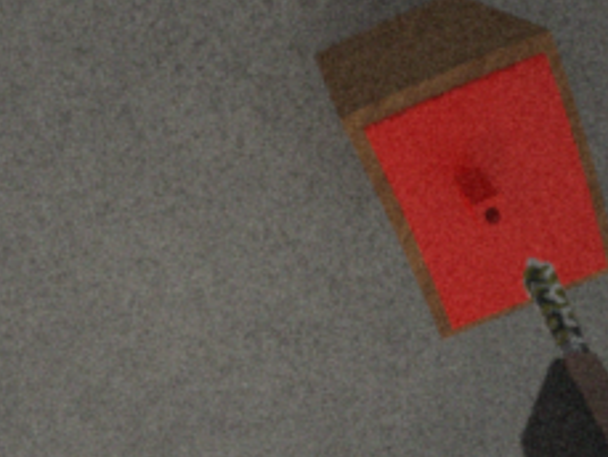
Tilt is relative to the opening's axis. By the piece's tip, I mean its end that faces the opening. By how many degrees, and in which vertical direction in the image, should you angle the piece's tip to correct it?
10° down

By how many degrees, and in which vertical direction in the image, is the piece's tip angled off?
10° up

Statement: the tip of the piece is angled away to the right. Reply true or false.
false

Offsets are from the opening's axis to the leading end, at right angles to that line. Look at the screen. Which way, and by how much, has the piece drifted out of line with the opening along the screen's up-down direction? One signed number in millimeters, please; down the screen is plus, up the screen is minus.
-2.0 mm

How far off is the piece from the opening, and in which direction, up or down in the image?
2.0 mm up

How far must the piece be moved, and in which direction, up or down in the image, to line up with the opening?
2.0 mm down
